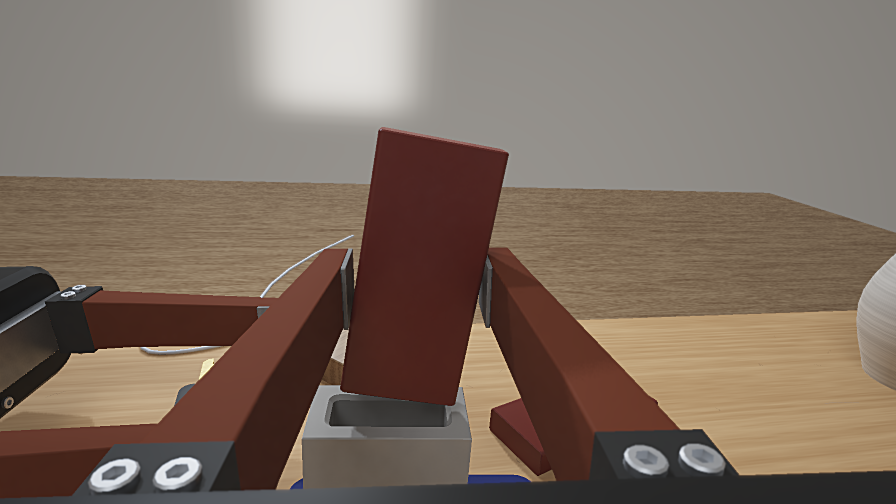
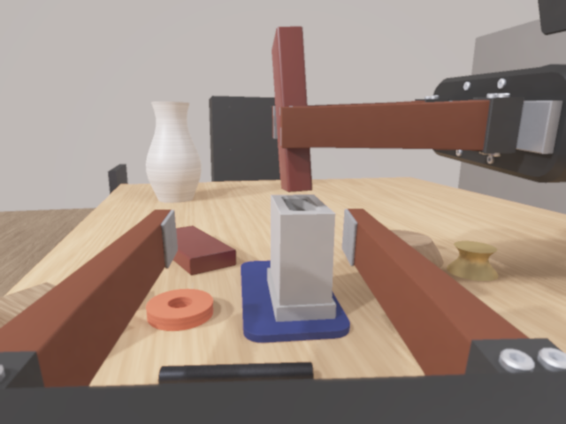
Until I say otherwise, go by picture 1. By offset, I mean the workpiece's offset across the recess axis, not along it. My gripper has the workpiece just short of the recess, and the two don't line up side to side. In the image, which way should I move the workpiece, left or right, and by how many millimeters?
Left, 2.9 mm
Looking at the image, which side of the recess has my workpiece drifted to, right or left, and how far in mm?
Right, 2.9 mm
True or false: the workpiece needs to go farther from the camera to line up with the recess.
False
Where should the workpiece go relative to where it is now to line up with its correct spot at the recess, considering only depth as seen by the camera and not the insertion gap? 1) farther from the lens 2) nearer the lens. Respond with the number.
2
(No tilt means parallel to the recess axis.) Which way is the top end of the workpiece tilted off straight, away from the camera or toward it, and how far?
Away from the camera, 3.8 degrees
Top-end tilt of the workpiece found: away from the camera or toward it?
The top end is tilted 3.8° away from the camera.
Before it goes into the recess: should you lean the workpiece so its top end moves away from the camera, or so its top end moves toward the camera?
toward
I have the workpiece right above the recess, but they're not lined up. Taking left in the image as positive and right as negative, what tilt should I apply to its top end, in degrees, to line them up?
7.1°
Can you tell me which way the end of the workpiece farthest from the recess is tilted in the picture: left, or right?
Right
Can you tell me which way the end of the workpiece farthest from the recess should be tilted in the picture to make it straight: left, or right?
Left
